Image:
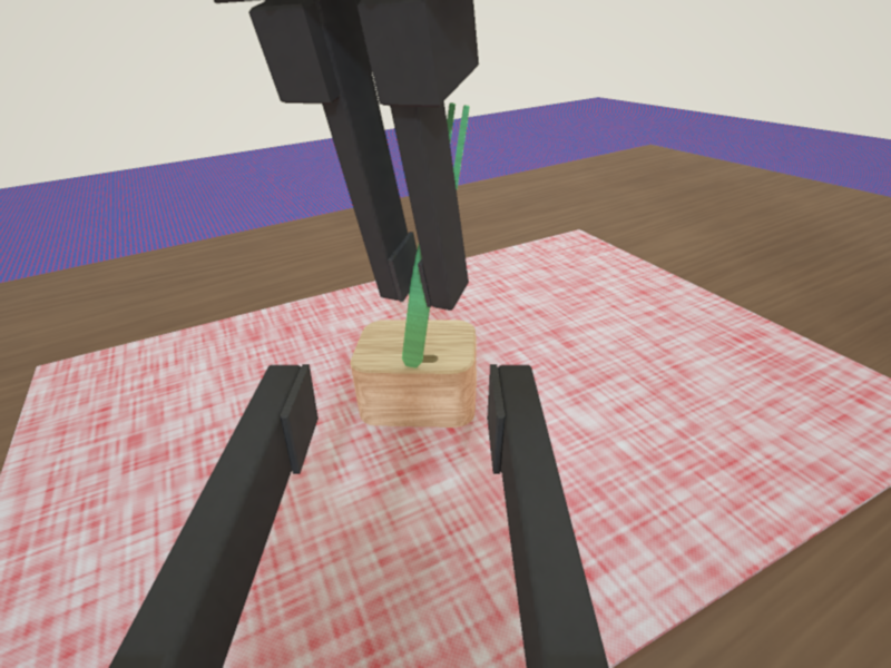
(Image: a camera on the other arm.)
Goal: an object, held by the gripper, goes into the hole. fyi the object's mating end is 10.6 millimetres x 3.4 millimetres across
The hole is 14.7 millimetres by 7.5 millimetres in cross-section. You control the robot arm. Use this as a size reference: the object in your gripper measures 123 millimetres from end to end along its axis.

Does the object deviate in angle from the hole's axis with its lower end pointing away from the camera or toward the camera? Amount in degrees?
away, 1°

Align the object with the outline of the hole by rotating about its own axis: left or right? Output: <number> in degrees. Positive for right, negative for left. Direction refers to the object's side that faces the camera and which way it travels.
2
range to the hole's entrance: 26.1 cm

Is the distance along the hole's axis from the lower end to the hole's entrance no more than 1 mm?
yes
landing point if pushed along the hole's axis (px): [411, 367]

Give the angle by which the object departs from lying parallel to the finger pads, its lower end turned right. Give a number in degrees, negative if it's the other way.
-10

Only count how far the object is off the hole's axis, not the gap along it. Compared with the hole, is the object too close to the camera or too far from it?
Too close

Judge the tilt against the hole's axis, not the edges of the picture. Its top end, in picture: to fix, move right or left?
left

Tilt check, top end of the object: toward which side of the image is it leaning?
Right
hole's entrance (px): [424, 358]
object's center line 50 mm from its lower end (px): [422, 277]
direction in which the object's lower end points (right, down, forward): [-0.14, 0.83, 0.54]
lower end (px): [411, 366]

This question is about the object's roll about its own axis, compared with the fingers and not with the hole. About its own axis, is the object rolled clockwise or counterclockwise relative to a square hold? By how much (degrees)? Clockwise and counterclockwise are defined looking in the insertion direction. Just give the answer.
counterclockwise, 18°
